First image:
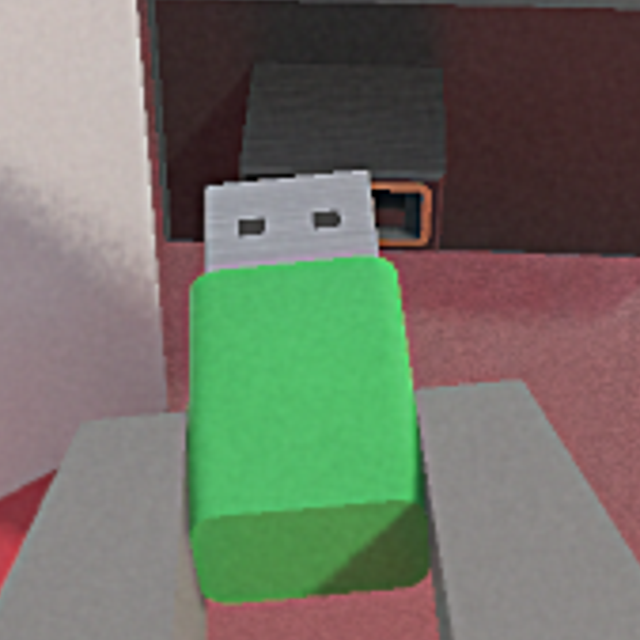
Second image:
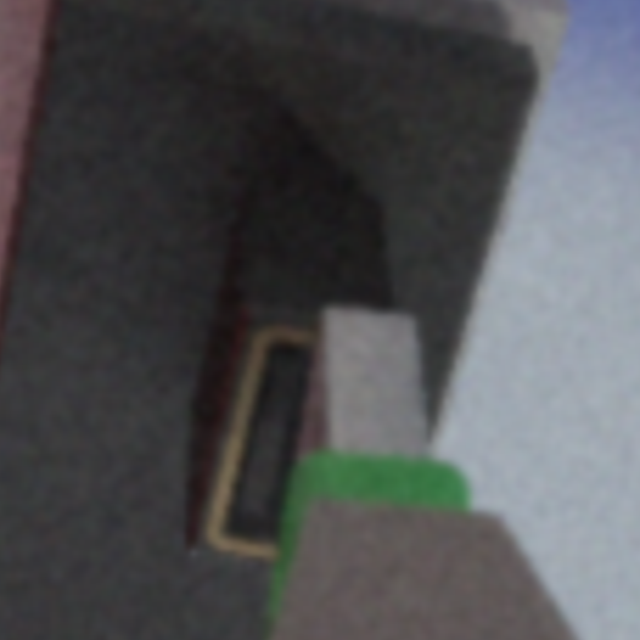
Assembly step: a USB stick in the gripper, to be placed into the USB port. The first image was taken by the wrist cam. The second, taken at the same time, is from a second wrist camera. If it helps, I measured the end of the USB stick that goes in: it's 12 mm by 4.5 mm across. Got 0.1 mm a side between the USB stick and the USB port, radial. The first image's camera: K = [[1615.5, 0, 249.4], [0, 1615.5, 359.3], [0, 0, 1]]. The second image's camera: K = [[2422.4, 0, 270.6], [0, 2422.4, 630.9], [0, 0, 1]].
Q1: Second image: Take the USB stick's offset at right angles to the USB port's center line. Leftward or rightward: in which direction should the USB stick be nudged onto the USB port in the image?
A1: Leftward
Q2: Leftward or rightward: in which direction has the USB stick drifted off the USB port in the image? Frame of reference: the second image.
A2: Rightward
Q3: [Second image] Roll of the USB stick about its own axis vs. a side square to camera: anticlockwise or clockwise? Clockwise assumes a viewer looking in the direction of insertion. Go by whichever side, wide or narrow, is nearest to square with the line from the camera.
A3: Clockwise
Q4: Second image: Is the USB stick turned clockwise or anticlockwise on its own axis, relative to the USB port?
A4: Anticlockwise
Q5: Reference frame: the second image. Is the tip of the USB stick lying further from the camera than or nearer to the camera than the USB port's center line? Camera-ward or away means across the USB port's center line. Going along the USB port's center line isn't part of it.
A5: Nearer
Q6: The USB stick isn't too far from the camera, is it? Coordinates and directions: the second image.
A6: No, it isn't.
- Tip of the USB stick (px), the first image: [289, 200]
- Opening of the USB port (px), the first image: [340, 213]
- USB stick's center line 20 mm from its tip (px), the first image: [300, 384]
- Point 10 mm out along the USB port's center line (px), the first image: [335, 301]
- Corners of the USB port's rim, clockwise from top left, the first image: [259, 185], [423, 190], [420, 240], [260, 235]
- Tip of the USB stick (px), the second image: [350, 410]
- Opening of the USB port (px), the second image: [287, 448]
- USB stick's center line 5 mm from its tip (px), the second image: [355, 472]
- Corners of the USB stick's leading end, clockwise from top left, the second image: [322, 305], [415, 314], [376, 507], [289, 500]
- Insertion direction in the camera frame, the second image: [-0.01, -0.59, 0.81]
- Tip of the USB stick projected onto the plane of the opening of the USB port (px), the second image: [349, 393]
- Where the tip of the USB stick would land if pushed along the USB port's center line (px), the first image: [290, 187]
